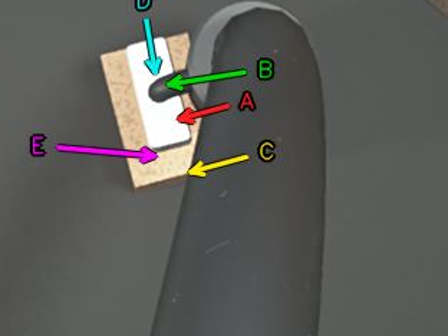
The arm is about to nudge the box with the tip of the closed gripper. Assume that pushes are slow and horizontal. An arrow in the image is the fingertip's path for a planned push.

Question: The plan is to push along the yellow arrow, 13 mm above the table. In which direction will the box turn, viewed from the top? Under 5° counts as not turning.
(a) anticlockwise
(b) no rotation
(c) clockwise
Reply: c

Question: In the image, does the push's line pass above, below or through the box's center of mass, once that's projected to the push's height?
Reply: Below it
